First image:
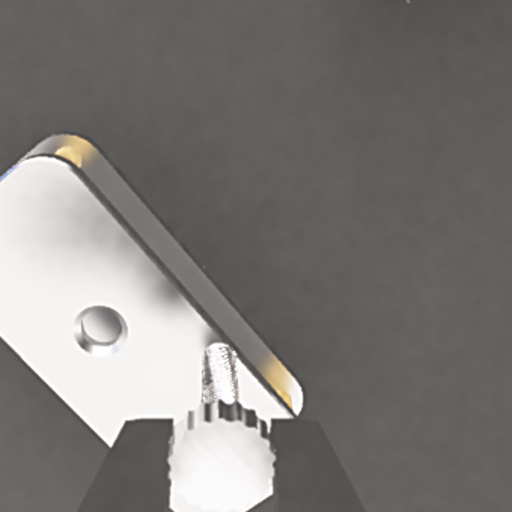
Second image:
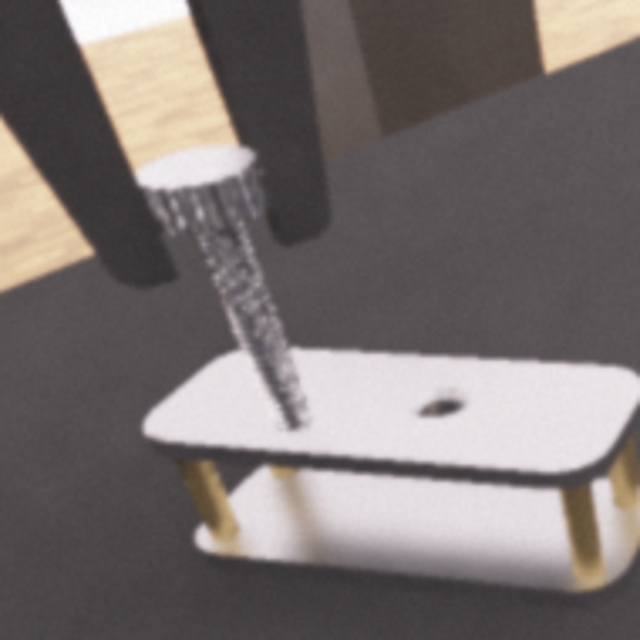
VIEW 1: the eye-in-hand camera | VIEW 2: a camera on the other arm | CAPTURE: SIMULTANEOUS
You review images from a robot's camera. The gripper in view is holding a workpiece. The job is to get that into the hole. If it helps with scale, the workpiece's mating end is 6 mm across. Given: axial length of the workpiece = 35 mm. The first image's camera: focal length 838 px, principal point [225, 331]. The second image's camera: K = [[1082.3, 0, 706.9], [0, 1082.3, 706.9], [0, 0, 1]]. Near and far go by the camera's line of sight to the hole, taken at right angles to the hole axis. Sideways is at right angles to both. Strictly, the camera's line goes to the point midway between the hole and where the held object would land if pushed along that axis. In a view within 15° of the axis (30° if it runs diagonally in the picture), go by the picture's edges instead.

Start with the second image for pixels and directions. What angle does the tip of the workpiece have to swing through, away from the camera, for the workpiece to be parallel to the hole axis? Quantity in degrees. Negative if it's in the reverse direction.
-1
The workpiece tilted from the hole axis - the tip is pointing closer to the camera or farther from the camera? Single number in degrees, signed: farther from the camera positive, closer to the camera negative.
1
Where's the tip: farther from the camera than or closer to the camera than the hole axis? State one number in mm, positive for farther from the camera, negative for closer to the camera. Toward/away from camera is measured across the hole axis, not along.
-1.7
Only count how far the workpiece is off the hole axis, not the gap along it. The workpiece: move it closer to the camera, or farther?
Farther
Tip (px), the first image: [219, 358]
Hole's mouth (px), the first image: [100, 331]
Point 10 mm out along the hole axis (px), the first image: [92, 355]
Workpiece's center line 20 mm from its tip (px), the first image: [220, 413]
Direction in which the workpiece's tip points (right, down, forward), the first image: [-0.02, -0.38, 0.93]
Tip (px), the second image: [295, 425]
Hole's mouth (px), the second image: [439, 402]
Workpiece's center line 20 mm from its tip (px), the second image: [242, 288]
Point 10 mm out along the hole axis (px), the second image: [423, 338]
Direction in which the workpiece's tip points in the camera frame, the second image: [0.07, 0.71, 0.70]
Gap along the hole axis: 2.5 mm
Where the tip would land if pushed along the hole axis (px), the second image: [300, 440]
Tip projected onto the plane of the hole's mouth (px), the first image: [219, 352]
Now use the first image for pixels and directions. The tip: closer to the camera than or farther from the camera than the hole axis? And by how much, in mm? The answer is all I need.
0.1 mm farther
